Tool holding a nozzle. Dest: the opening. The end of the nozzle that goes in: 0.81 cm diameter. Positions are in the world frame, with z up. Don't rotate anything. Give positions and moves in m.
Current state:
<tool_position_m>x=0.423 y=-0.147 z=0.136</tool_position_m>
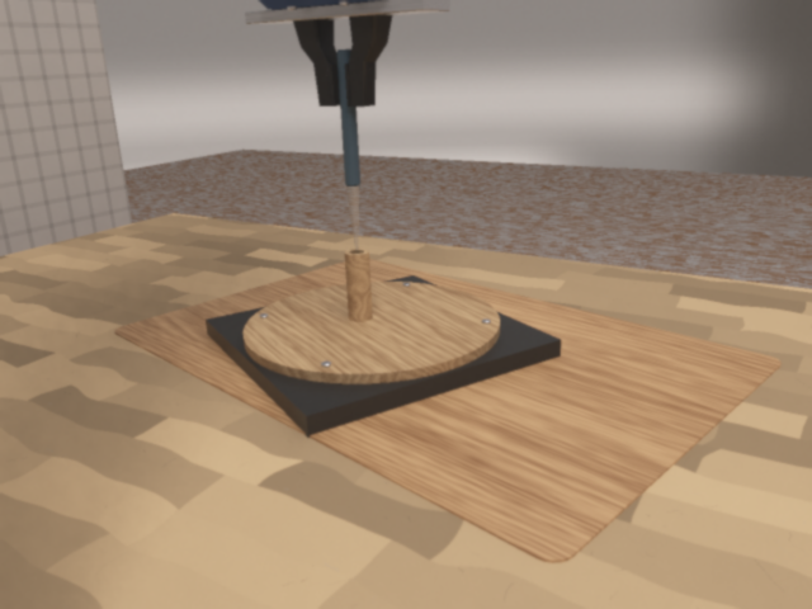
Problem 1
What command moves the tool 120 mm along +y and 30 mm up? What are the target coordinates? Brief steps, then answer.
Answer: Now at x=0.423 y=-0.147 z=0.136
Move by x=0.000 y=0.120 z=0.030
x: 0.423 + 0.000 = 0.423
y: -0.147 + 0.120 = -0.027
z: 0.136 + 0.030 = 0.166
=> x=0.423 y=-0.027 z=0.166
